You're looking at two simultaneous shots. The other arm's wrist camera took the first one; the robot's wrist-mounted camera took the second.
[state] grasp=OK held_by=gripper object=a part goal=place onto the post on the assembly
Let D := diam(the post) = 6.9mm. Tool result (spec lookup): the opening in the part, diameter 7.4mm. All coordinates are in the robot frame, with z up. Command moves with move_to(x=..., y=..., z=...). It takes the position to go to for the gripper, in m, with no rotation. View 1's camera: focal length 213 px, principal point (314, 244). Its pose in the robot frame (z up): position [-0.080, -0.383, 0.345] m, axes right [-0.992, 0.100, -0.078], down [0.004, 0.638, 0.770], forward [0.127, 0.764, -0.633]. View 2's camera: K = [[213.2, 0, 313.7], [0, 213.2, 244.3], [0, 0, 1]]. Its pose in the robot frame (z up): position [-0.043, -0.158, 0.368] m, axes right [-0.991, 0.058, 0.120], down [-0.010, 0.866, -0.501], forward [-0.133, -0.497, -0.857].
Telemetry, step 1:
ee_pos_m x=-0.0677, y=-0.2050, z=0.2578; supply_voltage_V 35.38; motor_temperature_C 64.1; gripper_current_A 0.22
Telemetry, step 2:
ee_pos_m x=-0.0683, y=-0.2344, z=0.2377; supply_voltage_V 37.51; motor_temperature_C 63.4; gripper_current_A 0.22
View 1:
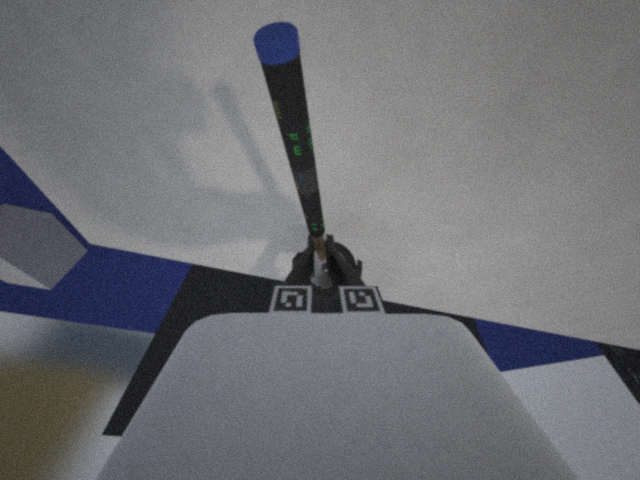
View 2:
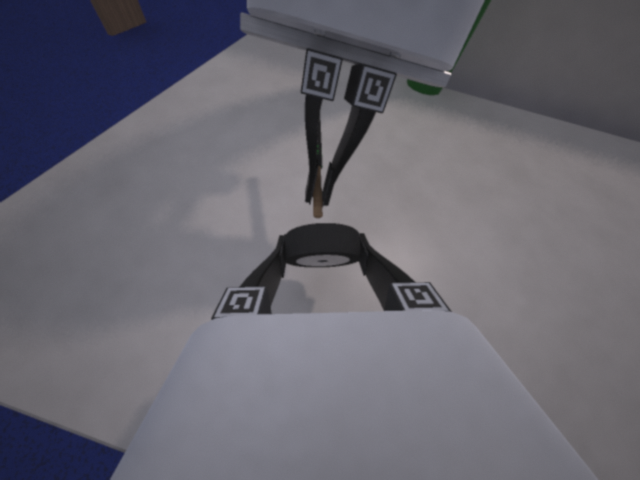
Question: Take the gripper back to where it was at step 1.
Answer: move_to(x=-0.0677, y=-0.2050, z=0.2578)
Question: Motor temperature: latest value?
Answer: 63.4 C
